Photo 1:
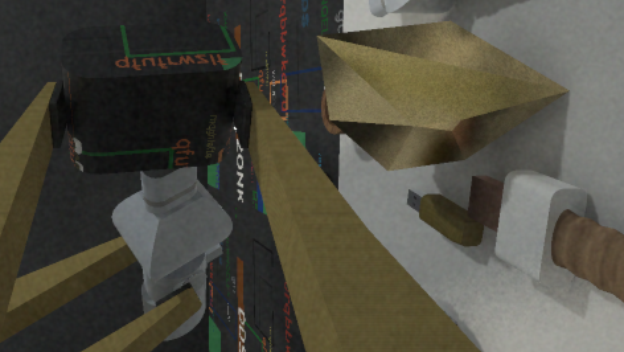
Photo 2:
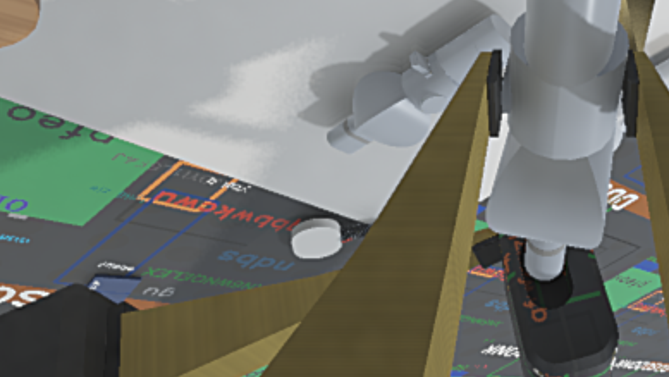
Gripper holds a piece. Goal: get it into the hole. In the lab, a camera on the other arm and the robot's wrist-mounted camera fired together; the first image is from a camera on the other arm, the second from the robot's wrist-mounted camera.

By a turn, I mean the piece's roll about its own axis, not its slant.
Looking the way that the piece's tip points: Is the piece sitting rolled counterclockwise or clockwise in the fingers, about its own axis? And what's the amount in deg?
clockwise, 9°
